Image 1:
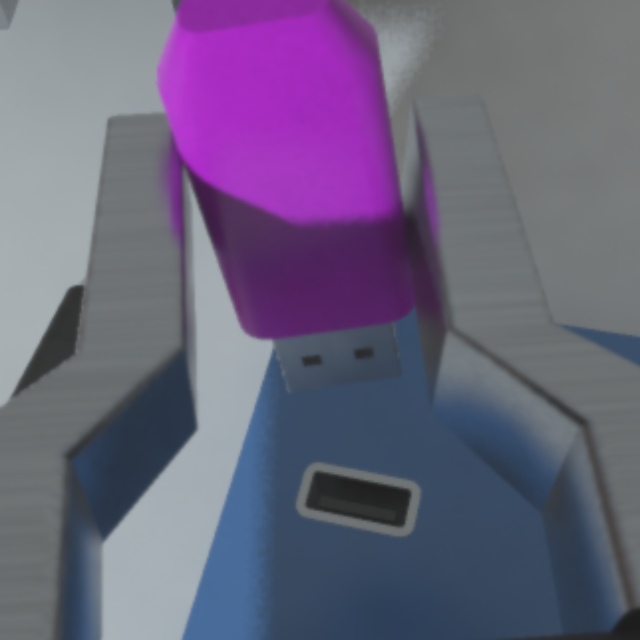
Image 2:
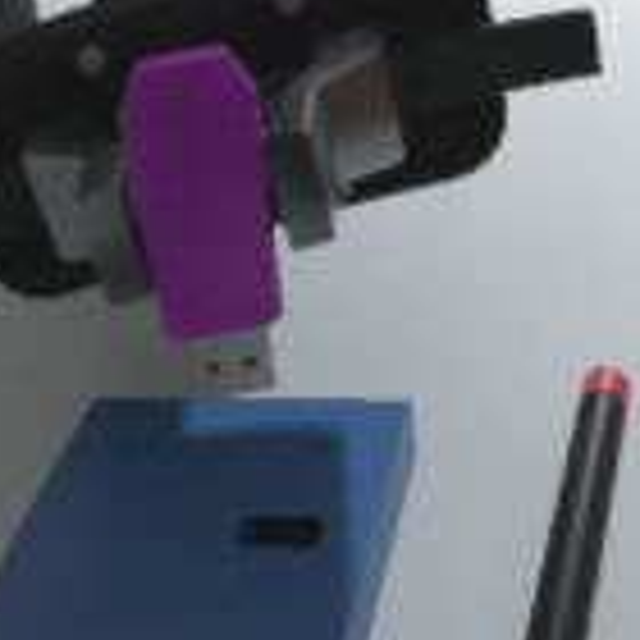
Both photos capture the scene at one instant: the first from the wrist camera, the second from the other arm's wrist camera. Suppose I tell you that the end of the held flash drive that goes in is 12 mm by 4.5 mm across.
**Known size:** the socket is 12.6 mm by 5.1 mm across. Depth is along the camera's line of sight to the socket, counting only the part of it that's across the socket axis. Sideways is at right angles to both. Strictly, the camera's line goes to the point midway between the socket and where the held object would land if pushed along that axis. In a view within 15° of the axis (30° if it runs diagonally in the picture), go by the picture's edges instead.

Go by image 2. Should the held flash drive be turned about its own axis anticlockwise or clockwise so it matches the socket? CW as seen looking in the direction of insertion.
clockwise

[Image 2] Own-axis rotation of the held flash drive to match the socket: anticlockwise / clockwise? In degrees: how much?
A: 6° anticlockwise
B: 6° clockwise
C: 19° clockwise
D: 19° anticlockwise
C

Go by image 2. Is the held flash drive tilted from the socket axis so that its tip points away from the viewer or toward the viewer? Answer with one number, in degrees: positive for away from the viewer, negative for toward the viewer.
1

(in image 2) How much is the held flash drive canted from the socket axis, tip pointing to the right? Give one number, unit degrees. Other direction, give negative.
-2

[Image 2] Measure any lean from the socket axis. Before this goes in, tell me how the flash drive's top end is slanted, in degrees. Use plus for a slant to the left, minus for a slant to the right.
-2°

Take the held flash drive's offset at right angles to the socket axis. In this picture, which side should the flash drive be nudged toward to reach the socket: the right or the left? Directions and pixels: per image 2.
It should be nudged toward the right.

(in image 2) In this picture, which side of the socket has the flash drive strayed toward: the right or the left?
It has strayed toward the left.
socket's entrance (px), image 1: (358, 498)
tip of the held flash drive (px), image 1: (343, 367)
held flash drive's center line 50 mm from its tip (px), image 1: (257, 24)
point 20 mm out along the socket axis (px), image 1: (342, 420)
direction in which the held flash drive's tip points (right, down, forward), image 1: [0.17, 0.66, 0.73]
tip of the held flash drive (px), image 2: (237, 387)
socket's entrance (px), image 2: (280, 531)
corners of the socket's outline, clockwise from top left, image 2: (249, 520), (318, 522), (311, 543), (241, 540)
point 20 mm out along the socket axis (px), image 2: (258, 441)
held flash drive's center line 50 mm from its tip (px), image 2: (183, 73)
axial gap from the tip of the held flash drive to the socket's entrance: 0.0310 m
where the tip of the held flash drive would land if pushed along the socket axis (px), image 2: (273, 533)
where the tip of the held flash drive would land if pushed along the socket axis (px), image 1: (367, 496)
